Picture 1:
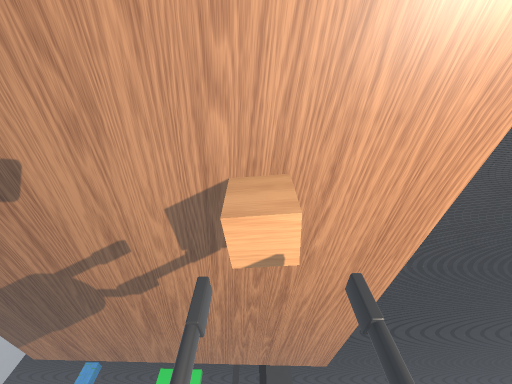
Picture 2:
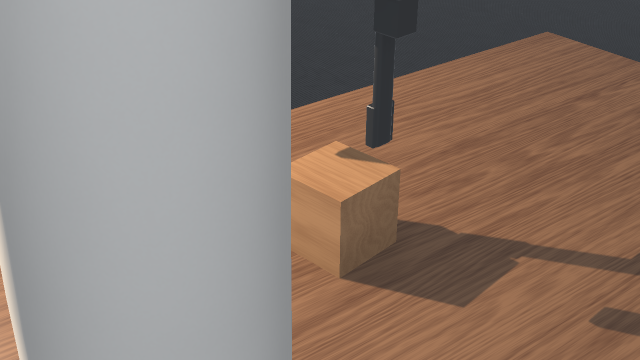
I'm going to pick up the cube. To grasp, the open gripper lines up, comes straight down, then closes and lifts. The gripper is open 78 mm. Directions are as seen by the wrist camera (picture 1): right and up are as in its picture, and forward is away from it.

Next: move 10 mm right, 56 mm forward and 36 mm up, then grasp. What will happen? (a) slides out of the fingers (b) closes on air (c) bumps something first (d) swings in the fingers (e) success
c

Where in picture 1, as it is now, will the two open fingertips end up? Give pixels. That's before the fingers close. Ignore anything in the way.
[236, 211] and [328, 209]

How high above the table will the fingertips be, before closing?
18 mm

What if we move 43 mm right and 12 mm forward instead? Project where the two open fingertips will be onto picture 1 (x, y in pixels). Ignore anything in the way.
[282, 275] and [406, 272]

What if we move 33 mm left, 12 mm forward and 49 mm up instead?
[163, 198] and [286, 195]

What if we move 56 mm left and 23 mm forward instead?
[136, 268] and [249, 266]
